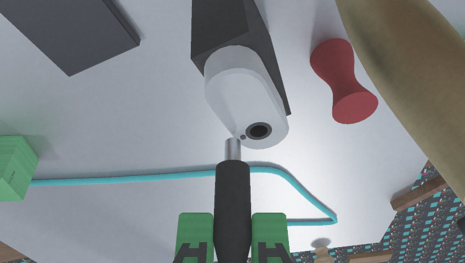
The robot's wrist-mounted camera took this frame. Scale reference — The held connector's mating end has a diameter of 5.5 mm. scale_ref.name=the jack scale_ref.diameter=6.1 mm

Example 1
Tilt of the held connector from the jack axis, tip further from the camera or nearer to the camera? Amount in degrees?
Nearer, 3.9 degrees

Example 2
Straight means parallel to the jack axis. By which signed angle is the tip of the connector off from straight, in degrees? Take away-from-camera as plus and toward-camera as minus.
-3.9°

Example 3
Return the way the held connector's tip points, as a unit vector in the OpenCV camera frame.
[0.00, -0.80, 0.60]

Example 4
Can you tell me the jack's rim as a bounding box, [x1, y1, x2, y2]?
[249, 125, 267, 137]

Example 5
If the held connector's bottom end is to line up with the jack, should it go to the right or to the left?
Right

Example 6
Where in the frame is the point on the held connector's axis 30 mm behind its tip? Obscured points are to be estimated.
(232, 226)

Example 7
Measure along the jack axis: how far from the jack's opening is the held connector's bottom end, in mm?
1.6 mm

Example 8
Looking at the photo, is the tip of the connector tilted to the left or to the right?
To the right.

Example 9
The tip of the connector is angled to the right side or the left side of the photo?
It is angled to the right side.

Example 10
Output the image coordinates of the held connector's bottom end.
(232, 140)

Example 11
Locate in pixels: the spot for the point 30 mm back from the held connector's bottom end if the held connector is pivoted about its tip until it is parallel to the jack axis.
(240, 223)

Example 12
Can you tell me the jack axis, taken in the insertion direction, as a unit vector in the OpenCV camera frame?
[-0.07, -0.75, 0.66]

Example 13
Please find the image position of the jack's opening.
(258, 131)

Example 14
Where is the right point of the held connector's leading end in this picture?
(238, 140)

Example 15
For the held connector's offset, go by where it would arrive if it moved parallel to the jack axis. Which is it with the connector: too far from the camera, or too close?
Too far from the camera, 1.2 mm.

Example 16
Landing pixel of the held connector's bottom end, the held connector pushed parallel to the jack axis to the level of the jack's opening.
(232, 137)

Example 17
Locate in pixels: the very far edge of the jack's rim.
(259, 136)

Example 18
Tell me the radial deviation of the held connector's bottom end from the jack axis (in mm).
9.2 mm

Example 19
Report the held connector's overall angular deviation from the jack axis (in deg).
6.2 degrees
